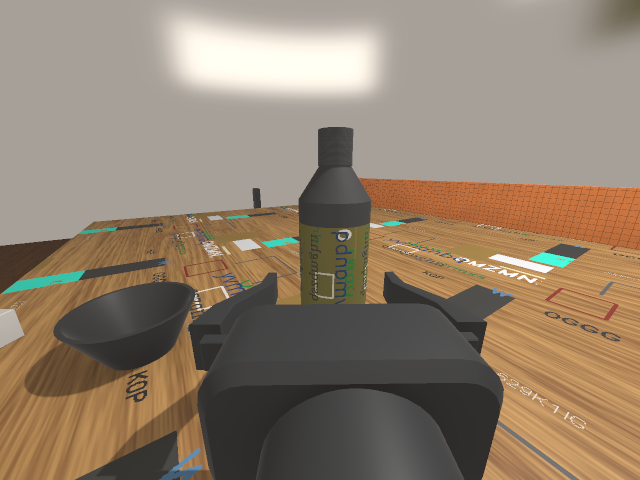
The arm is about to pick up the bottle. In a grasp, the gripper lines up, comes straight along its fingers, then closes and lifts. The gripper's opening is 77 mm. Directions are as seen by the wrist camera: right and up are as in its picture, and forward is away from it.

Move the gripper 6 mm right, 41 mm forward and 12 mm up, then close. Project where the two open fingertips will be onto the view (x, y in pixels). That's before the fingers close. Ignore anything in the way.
(292, 262) and (378, 262)

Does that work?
Yes

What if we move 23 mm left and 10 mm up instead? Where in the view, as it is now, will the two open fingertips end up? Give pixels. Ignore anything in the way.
(245, 270) and (351, 270)

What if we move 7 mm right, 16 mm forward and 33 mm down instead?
(290, 322) and (387, 321)

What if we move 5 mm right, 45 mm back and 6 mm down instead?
(272, 311) and (415, 310)

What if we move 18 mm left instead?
(253, 284) and (359, 283)
